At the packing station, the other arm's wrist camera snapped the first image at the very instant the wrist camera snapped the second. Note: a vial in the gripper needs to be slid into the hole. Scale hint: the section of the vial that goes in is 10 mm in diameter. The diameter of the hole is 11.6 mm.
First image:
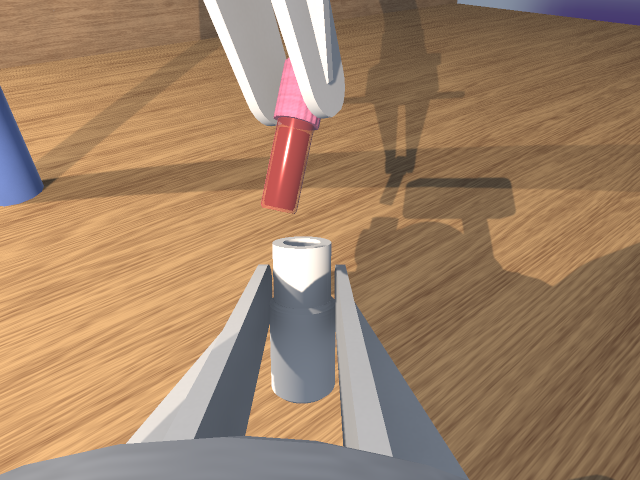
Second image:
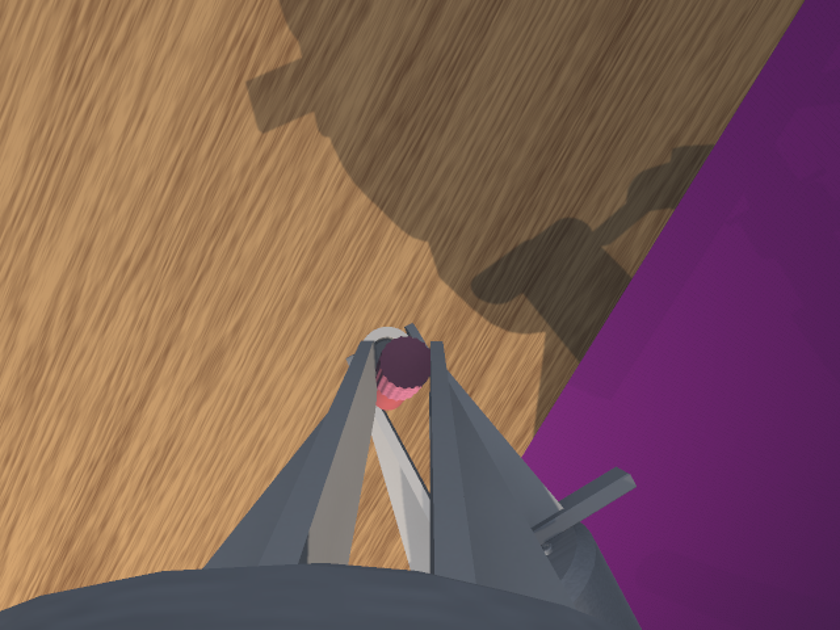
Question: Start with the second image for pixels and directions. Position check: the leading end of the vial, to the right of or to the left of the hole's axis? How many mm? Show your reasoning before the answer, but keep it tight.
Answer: Tip at (387, 394), hole at (387, 354)
Gap along the axis ≈ 11.2 mm
Pushed straight in, it lands at (387, 392)
Its miss has a component of 0.6 px to the right
Scale that way ≈ 3.07 px/mm
Offset = 0.6 / 3.07 = 0.2 mm
Final answer: Right, 0.2 mm
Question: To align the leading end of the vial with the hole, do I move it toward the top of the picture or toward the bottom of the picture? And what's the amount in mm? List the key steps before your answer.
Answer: Tip at (387, 394), hole at (387, 354)
Gap along the axis ≈ 11.2 mm
Pushed straight in, it lands at (387, 392)
Its miss has a component of 38.7 px toward the bottom of the picture
Scale that way ≈ 3.08 px/mm
Offset = 38.7 / 3.08 = 12.6 mm
Final answer: Up, 12.6 mm
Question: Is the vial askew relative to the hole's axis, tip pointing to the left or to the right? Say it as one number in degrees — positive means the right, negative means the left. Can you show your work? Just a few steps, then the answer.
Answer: Tip at (387, 394)
30 mm back along its center line: (401, 371)
If it were straight, that would be at (387, 399)
The difference has a component of 14.0 px to the right
At about 4.1 px/mm, that's 14.0 / 4.1 = 3.4 mm
Its back end leans asin(3.4 / 30) = 7° that way, so its tip points to the left
Final answer: -7
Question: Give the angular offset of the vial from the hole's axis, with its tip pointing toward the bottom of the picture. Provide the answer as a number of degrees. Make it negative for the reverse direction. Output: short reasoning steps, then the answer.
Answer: Tip at (387, 394)
30 mm back along its center line: (401, 371)
If it were straight, that would be at (387, 399)
The difference has a component of 27.9 px toward the top of the picture
At about 4.14 px/mm, that's 27.9 / 4.14 = 6.7 mm
Its back end leans asin(6.7 / 30) = 13° that way, so its tip points toward the bottom of the picture
Final answer: 13
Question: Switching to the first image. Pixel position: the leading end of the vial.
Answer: (278, 210)
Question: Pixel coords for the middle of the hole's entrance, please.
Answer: (301, 242)
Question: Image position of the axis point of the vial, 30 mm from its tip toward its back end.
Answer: (300, 101)
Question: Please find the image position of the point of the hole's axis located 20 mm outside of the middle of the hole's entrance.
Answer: (301, 176)
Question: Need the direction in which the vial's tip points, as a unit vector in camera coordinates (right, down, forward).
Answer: [-0.21, 0.98, 0.06]
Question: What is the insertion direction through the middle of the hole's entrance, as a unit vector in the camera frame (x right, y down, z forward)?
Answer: [0.00, 0.98, 0.20]
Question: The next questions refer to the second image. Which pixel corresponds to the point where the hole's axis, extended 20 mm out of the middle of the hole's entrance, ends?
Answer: (387, 351)
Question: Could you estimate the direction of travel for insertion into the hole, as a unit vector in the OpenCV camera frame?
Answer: [-0.06, 0.12, 0.99]
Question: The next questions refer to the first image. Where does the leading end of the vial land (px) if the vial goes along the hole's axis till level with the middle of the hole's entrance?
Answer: (279, 250)
